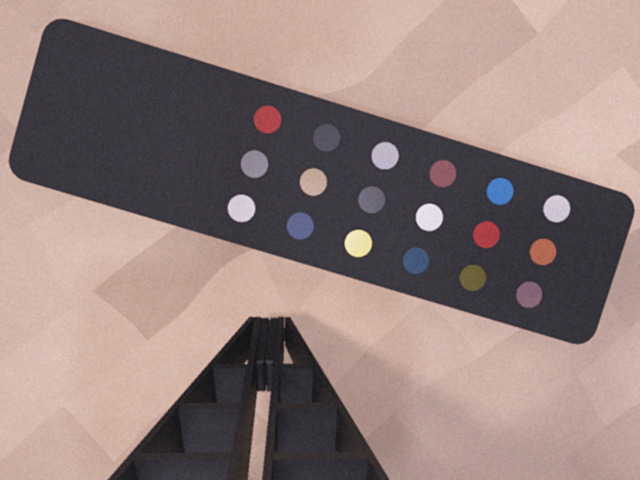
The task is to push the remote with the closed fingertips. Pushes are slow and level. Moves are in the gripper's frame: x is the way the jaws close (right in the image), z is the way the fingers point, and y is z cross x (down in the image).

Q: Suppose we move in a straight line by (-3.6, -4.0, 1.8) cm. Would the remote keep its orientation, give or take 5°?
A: No.

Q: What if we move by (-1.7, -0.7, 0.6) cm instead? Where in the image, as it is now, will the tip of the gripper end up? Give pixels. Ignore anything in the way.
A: (211, 296)

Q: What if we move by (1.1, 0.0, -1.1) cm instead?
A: (309, 357)

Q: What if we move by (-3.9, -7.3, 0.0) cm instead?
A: (74, 56)
